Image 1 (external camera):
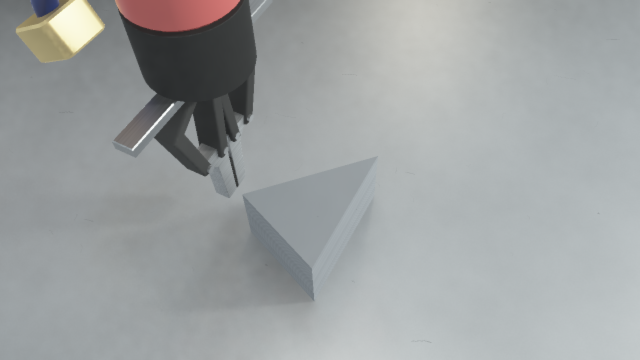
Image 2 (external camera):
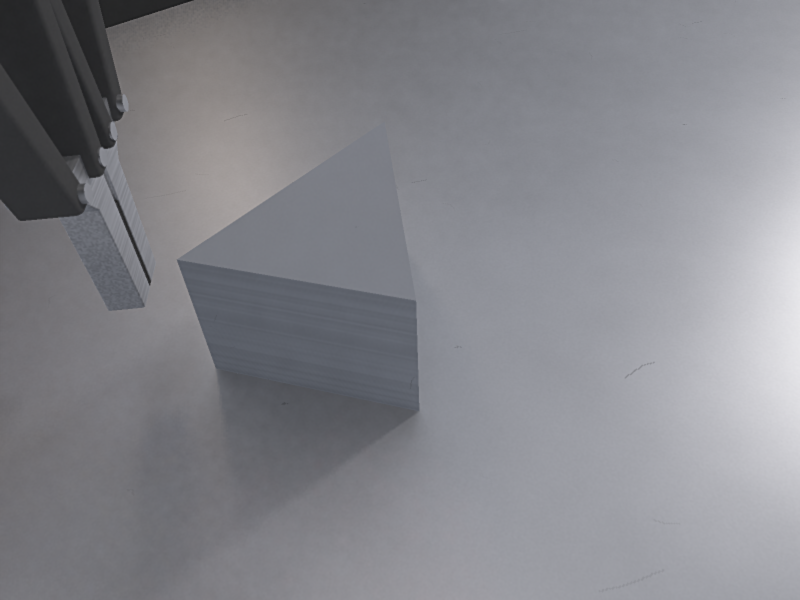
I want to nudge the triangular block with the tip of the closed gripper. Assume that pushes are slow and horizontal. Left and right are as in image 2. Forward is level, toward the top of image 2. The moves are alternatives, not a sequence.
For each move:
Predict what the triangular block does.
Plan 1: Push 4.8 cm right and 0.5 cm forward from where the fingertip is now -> It slides, and turns counterclockwise by about 30° (seen from above).
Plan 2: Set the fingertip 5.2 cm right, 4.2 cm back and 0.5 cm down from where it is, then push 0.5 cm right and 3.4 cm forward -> It slides along with almost no turn.
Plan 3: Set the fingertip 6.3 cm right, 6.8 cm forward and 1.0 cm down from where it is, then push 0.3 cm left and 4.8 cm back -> It slides, and turns clockwise by about 30° (seen from above).
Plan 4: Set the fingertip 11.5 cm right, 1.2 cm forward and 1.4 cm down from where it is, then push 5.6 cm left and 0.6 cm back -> It slides along with almost no turn.
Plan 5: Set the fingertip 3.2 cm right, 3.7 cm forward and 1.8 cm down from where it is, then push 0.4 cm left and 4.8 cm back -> It slides, and turns counterclockwise by about 25° (seen from above).
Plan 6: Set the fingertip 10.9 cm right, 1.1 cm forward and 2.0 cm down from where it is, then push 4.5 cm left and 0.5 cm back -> It slides along with almost no turn.
